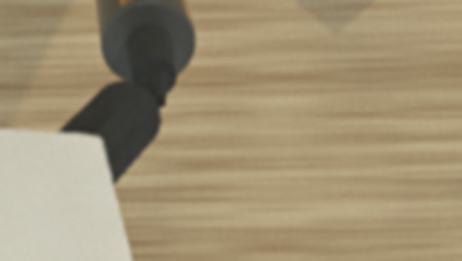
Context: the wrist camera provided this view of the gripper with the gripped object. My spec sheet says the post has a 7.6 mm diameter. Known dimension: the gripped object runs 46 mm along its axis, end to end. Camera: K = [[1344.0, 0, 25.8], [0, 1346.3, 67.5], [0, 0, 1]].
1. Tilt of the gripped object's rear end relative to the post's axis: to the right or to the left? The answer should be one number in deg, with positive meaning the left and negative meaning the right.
24

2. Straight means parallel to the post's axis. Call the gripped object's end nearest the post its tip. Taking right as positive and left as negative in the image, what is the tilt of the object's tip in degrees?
24°

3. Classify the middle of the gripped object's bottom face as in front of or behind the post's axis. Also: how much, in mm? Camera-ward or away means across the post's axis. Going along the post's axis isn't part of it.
In front, 1.3 mm

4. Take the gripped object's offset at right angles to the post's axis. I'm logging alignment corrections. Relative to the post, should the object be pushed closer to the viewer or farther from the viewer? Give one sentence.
It should be pushed farther from the viewer.

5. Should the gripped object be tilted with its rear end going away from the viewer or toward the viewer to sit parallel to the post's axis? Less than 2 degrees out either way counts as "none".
Away

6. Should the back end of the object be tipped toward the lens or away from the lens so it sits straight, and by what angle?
Away from the lens, 9°

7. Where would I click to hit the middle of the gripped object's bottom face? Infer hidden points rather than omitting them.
(127, 114)

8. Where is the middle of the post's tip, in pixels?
(159, 101)

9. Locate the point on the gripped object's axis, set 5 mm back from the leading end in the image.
(115, 127)

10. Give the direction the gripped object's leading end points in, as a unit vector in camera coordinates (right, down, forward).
[0.43, -0.35, 0.83]

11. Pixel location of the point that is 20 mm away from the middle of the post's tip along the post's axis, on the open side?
(172, 173)

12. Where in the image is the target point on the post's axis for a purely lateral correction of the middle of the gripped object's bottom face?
(161, 117)

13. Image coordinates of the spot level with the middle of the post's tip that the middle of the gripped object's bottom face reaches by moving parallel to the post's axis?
(125, 99)
